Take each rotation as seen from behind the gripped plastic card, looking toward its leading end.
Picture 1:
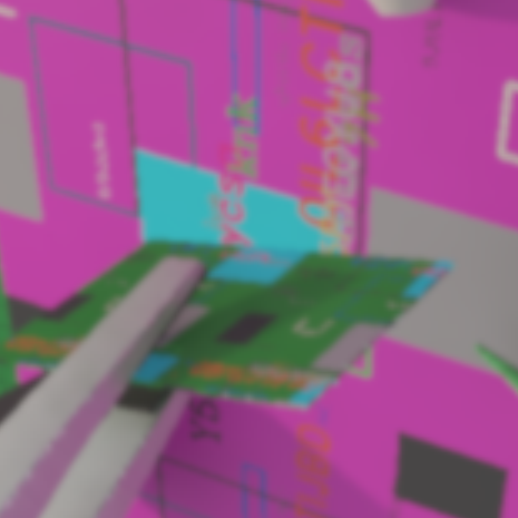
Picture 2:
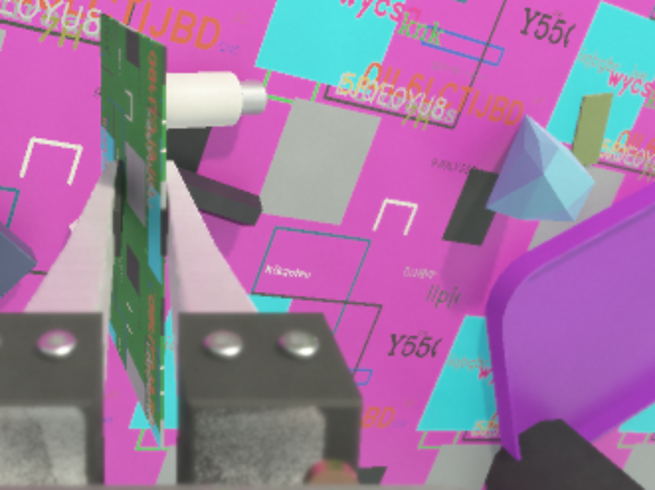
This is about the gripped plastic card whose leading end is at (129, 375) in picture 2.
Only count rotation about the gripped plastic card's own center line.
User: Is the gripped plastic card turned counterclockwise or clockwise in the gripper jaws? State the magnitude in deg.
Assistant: Counterclockwise, 16 degrees
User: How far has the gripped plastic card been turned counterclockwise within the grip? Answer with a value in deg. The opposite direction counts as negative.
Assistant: 16
